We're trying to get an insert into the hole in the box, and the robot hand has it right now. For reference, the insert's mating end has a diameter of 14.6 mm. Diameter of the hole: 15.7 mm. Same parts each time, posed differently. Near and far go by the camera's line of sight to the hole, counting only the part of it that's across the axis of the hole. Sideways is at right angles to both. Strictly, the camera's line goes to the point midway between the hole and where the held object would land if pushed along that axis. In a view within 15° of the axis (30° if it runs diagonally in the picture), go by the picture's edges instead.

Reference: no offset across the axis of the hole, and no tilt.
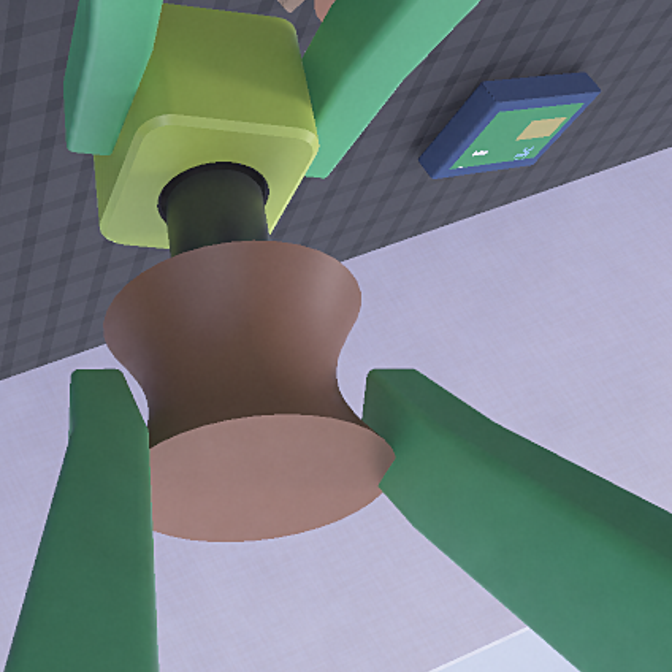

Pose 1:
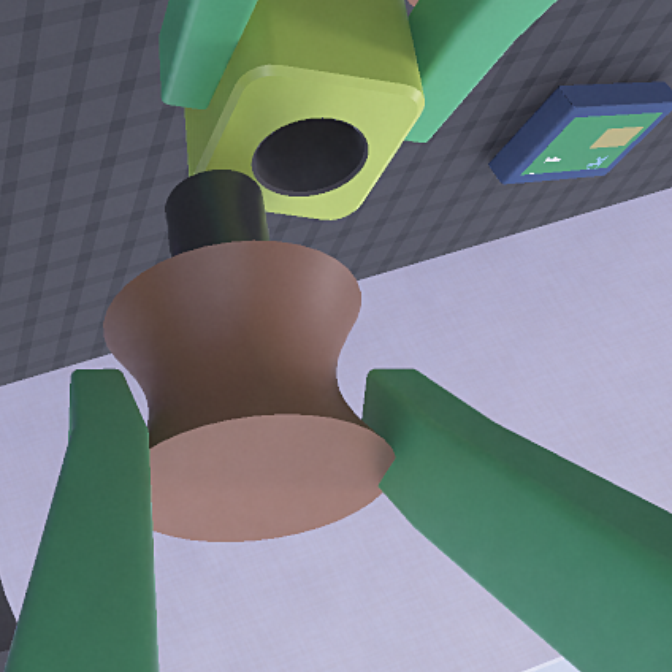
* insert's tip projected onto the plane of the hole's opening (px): x=212, y=187

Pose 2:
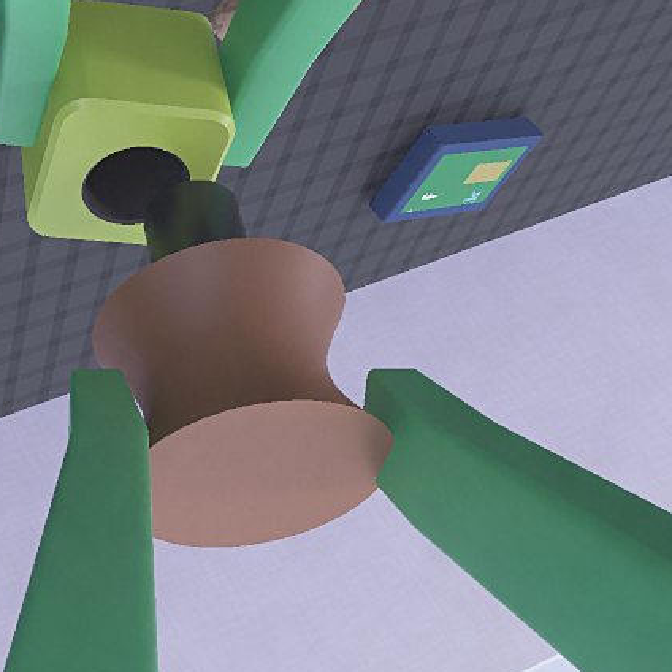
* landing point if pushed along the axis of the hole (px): x=185, y=190

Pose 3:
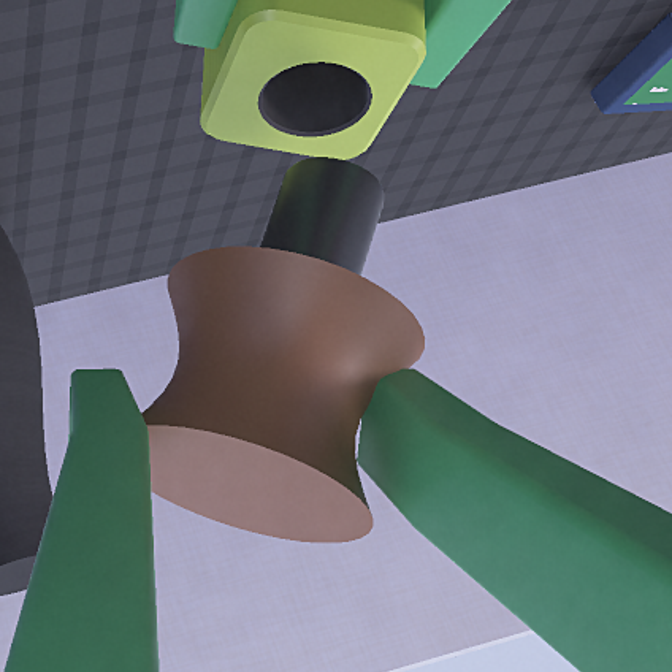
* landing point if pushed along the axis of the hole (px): x=335, y=96

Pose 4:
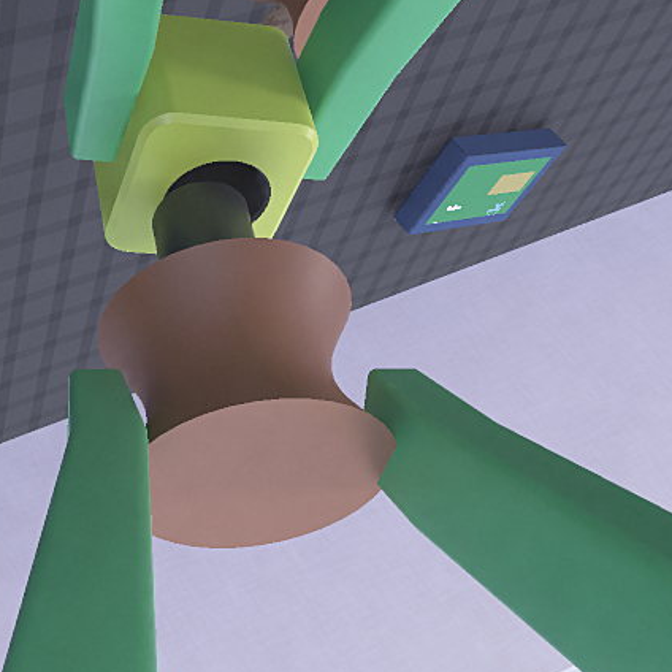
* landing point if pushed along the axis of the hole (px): x=196, y=205

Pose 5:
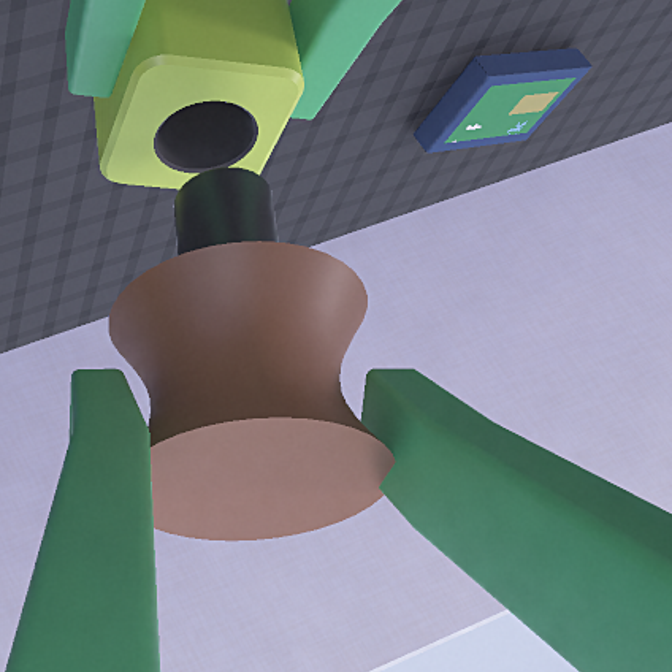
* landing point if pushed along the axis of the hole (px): x=209, y=114

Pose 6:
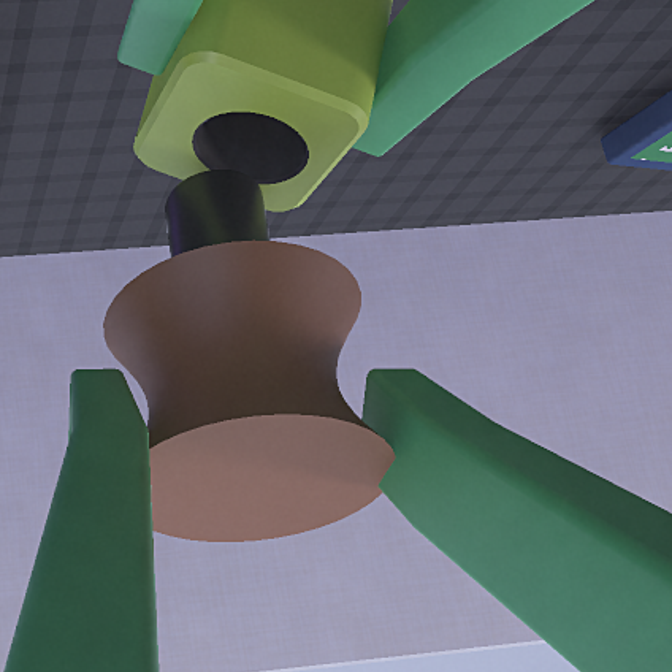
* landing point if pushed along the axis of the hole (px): x=217, y=184

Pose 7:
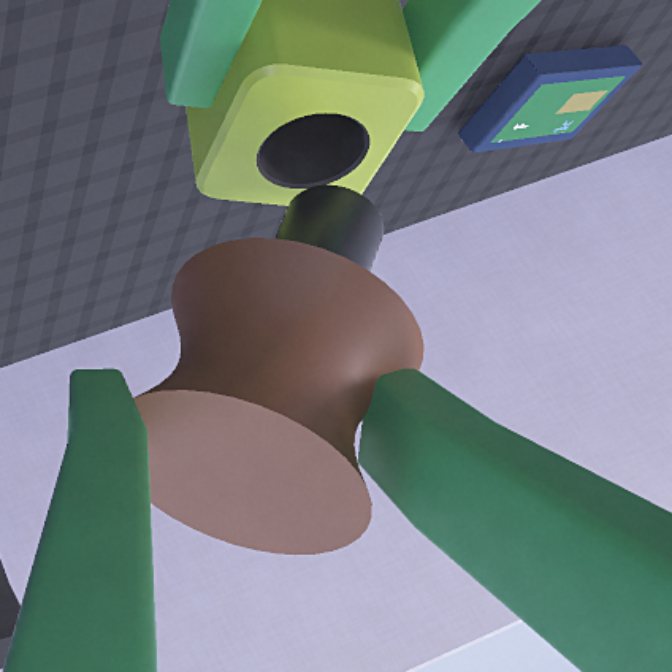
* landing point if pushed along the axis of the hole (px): x=326, y=169
